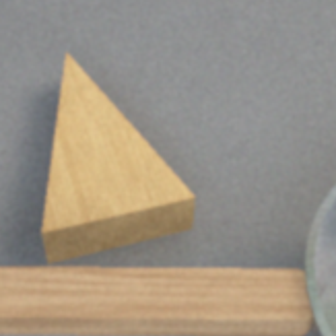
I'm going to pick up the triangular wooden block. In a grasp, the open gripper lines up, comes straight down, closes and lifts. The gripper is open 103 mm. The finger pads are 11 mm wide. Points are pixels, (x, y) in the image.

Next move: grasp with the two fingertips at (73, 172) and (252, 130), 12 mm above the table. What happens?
A finger hits the triangular wooden block on the way in.
